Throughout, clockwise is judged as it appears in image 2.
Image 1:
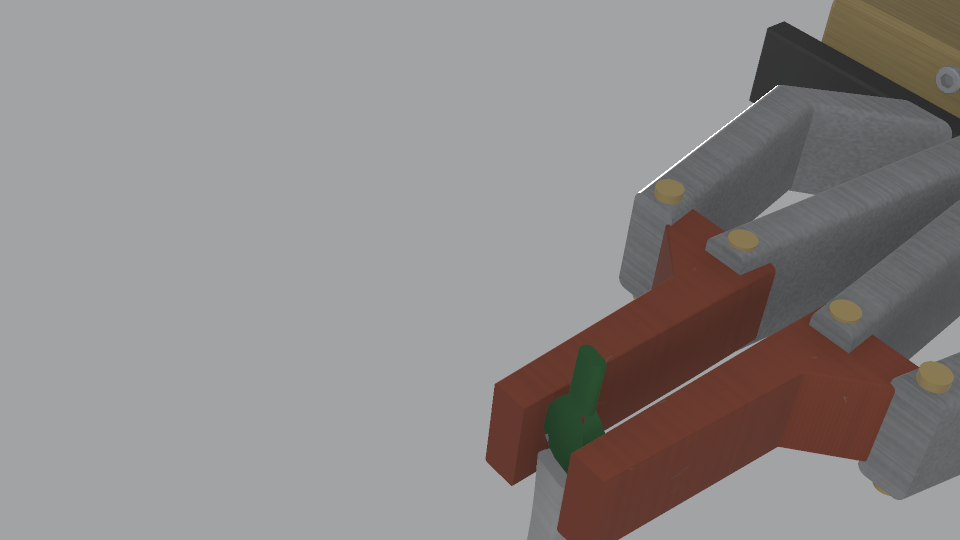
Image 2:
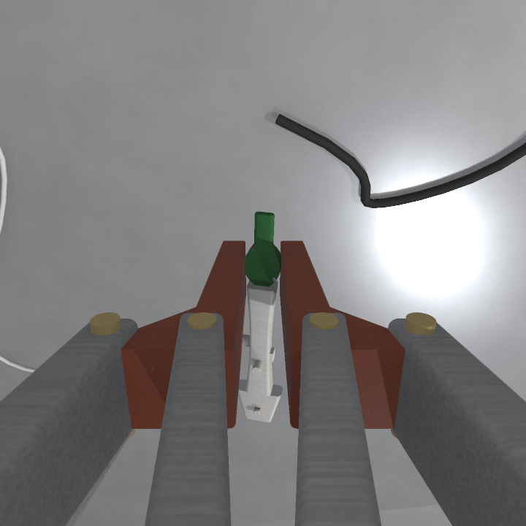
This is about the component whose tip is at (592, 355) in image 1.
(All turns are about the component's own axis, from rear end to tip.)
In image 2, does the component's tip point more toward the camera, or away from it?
Toward

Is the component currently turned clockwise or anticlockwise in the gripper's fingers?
Clockwise
